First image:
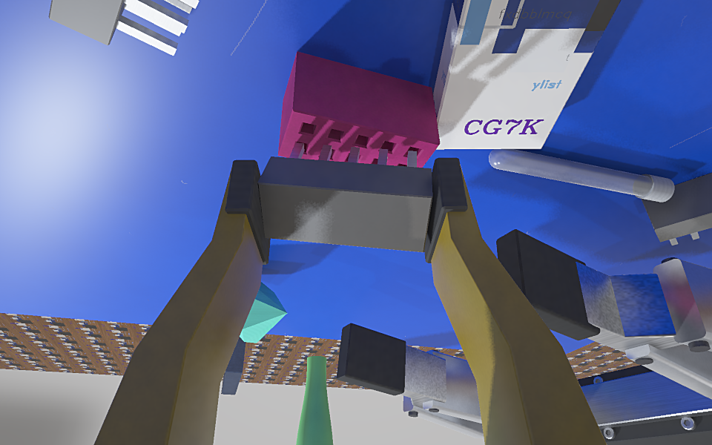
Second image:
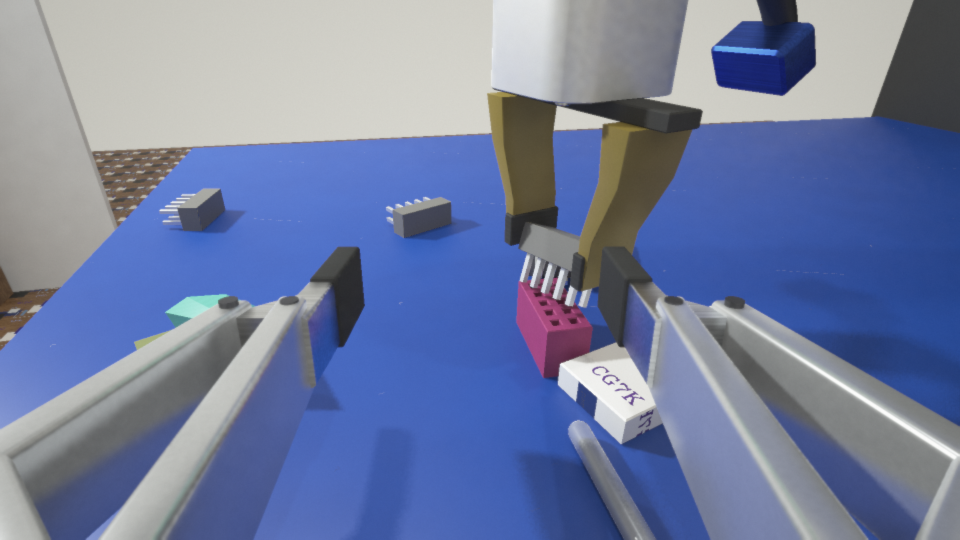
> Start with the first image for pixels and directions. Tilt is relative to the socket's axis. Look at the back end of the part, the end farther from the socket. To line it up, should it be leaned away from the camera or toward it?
Away

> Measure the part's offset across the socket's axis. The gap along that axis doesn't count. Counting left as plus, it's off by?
1 mm

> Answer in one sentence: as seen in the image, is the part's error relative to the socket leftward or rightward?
Its error is leftward.

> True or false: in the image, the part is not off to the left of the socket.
False

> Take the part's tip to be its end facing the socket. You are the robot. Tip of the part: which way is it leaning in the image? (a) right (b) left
a

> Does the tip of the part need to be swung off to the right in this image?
No.

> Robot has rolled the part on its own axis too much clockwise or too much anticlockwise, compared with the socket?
anticlockwise
